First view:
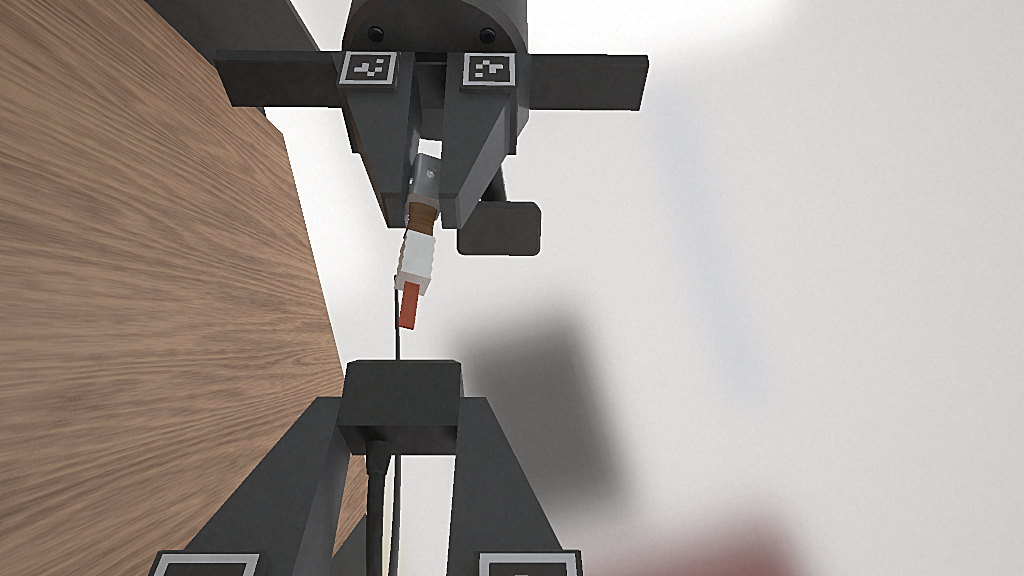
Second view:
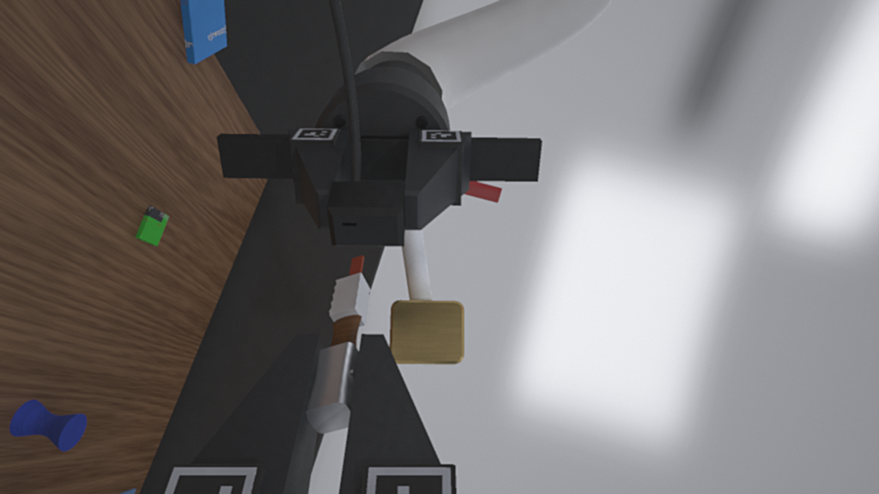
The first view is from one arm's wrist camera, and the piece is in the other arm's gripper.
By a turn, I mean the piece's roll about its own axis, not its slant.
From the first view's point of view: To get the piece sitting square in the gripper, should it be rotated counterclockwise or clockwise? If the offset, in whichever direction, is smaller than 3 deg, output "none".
Counterclockwise

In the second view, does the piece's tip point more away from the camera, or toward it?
Away

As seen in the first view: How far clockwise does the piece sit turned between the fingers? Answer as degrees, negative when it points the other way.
21

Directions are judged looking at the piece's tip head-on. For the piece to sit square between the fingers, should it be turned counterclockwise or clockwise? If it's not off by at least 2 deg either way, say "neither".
Counterclockwise

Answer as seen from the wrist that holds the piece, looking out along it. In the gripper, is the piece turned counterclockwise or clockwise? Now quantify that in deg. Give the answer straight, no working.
Counterclockwise, 21 deg
